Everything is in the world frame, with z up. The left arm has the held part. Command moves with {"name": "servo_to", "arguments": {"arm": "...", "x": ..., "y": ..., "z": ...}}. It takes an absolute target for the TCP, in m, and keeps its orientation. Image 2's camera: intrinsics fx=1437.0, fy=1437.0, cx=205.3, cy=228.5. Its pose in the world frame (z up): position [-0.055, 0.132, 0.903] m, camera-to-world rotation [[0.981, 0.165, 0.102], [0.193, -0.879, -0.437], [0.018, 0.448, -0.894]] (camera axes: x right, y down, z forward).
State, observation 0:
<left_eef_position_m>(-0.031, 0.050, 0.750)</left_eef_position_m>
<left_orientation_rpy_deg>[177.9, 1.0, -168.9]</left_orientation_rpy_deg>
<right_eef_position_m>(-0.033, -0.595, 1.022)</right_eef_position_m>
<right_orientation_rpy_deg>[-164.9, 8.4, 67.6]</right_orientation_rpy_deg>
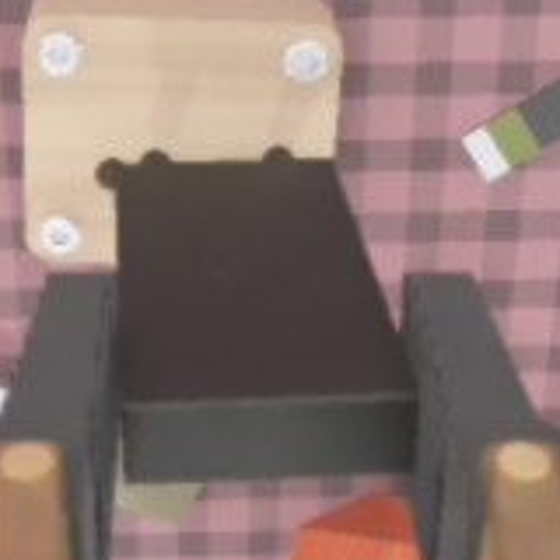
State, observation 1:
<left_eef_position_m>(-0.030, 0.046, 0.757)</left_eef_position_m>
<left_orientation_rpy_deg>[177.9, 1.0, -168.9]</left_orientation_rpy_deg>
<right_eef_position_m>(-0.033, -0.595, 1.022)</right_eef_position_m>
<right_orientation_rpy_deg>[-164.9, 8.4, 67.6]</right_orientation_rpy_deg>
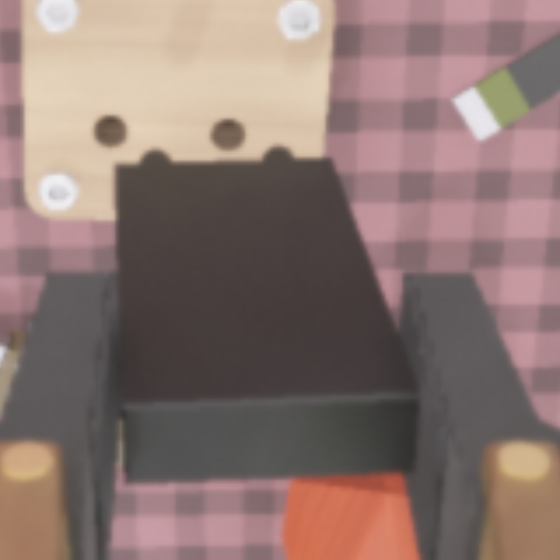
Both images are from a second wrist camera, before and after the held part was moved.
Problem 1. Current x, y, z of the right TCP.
(-0.033, -0.595, 1.022)

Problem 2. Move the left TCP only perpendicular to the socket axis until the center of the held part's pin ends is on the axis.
{"name": "servo_to", "arguments": {"arm": "left", "x": -0.037, "y": 0.045, "z": 0.757}}

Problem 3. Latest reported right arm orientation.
[-164.9, 8.4, 67.6]

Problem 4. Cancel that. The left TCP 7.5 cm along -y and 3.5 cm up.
{"name": "servo_to", "arguments": {"arm": "left", "x": -0.030, "y": -0.029, "z": 0.792}}
